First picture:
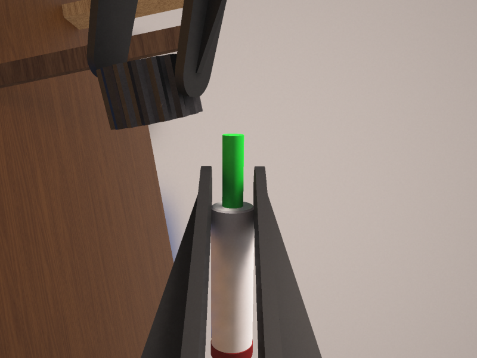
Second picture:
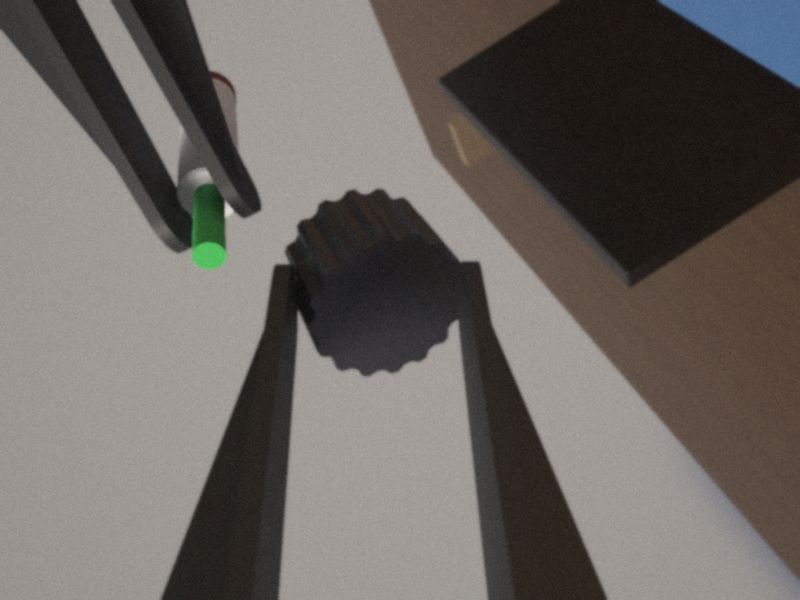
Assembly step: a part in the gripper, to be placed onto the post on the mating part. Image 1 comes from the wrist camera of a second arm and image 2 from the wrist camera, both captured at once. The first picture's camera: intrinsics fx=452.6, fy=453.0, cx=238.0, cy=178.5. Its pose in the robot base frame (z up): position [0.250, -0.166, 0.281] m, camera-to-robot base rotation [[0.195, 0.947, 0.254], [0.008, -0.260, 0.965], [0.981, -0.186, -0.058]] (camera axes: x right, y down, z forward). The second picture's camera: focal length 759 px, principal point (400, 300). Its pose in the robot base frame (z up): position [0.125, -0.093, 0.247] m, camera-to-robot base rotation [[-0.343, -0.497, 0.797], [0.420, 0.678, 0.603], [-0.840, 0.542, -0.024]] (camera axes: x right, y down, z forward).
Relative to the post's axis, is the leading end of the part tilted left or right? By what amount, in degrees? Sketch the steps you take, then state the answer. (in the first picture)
Leading end at (157, 119)
20 mm back along its center line: (144, 63)
If it were straight, that would be at (155, 62)
The difference has a component of 11.3 px left
At about 2.87 px/mm, that's 11.3 / 2.87 = 3.9 mm
Its tail end leans asin(3.9 / 20) = 11° that way, so its leading end points right
Final answer: 11 degrees right
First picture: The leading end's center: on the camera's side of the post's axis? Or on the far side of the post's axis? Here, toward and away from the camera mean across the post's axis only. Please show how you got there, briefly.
The first picture: leading end at (157, 119), post at (233, 134)
The second picture: leading end at (358, 258), post at (209, 256)
Let g be the gap along the axis, d the offset away from the first picture's camera, and s the offset to the right in the first picture
s ≈ -26.0 mm
In the first picture it looks 5.2 mm out along the axis: 0.99 g + 0.11 d + 0.01 s = 5.2
In the second picture it looks 31.8 mm across the axis (right is positive): 0.64 d - 0.77 s = 31.8
Solving: g = 3.5 mm, d = 18.4 mm
Final answer: far side
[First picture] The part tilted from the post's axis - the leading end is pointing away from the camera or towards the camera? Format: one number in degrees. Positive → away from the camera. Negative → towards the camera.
0
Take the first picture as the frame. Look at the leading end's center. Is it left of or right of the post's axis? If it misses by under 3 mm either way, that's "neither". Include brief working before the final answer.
Leading end at (157, 119), post at (233, 134)
Gap along the axis ≈ 3.4 mm
Pushed straight on, it lands at (157, 129)
Its miss has a component of 75.3 px left
Scale that way ≈ 2.89 px/mm
Offset = 75.3 / 2.89 = 26.1 mm
Final answer: left
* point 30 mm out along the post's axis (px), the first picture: (233, 40)
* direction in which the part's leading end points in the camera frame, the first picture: [0.19, 0.96, 0.22]
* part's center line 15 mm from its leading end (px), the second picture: (380, 293)
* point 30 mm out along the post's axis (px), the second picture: (209, 351)
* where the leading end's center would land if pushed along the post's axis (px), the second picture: (355, 249)
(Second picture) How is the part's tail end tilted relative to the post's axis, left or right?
right
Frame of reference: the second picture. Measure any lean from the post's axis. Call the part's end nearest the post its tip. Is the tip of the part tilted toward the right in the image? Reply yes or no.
no
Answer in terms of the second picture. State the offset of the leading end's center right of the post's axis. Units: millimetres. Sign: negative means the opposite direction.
31.7
